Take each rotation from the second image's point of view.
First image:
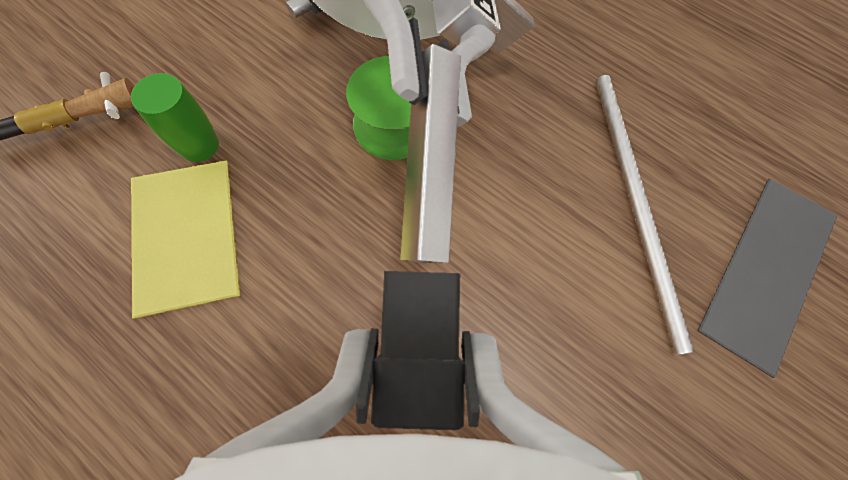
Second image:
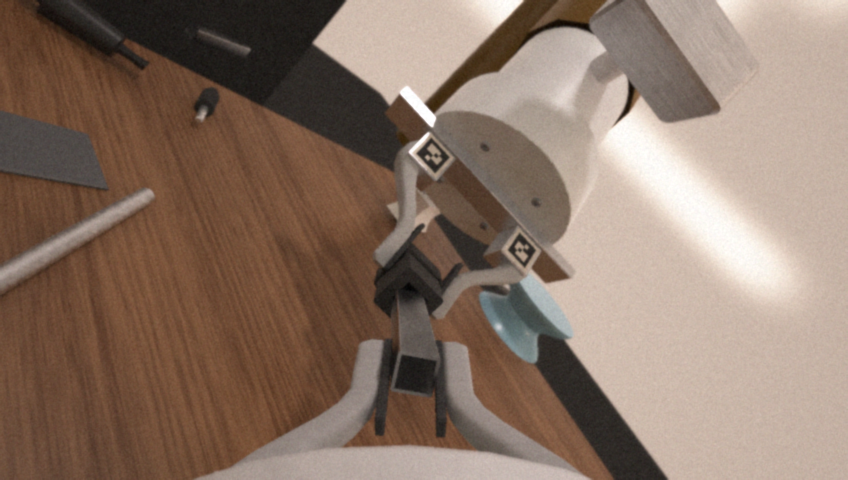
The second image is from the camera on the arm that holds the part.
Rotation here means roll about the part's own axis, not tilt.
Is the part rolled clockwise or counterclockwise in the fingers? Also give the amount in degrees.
clockwise, 10°
